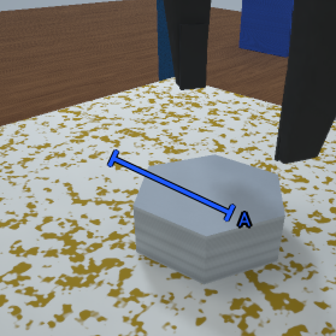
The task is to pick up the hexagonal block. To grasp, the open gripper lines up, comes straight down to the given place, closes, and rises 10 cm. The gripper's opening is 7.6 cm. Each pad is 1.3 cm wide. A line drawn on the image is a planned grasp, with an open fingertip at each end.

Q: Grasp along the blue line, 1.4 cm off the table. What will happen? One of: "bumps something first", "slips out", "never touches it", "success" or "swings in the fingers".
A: bumps something first
